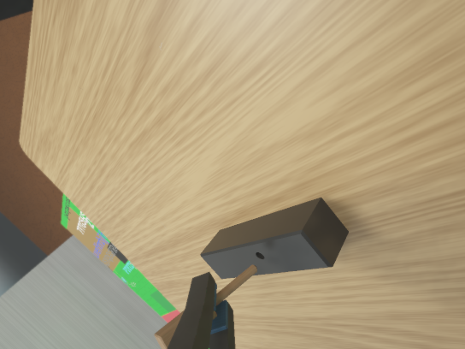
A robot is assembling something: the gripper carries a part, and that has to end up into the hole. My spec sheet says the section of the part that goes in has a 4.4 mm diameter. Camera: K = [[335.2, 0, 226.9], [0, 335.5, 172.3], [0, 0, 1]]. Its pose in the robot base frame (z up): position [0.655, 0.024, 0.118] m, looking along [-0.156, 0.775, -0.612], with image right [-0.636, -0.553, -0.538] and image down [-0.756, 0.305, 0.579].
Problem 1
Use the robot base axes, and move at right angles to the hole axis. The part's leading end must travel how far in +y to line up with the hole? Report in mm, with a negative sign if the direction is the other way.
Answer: 1.2

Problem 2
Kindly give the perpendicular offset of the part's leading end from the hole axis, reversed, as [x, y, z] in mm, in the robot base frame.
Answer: [0.7, 1.2, 0.0]

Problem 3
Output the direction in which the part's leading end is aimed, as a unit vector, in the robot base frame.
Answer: [-0.24, -0.10, -0.97]

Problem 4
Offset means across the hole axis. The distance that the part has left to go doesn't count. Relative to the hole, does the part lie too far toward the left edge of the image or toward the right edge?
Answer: It lies too far toward the right edge.

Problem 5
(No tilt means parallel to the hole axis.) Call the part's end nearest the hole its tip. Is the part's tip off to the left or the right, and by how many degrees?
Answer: The right, 15°

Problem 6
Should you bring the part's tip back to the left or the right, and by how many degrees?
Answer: The left, 15°

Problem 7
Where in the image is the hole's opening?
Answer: [260, 256]

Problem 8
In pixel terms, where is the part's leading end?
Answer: [255, 267]

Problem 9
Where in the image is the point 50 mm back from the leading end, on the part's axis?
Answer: [177, 332]

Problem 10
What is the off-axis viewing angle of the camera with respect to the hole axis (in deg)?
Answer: 60°

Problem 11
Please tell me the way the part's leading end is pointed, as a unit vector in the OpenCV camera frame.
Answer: [0.73, -0.41, 0.55]

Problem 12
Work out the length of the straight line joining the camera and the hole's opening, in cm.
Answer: 18.6 cm

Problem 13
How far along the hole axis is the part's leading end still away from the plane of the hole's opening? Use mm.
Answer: 7.7 mm

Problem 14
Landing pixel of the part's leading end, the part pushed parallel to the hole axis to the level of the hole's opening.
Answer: [262, 256]

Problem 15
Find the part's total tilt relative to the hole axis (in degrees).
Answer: 15°
